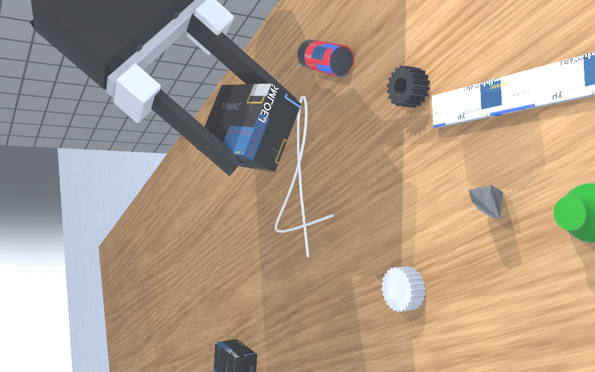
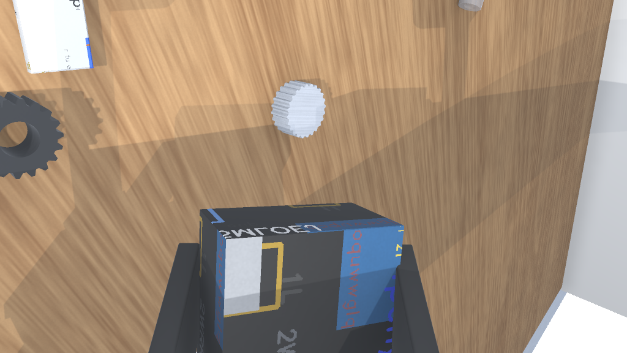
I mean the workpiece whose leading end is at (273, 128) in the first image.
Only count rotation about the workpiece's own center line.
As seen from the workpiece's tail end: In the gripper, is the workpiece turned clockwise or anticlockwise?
clockwise
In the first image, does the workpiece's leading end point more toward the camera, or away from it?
toward
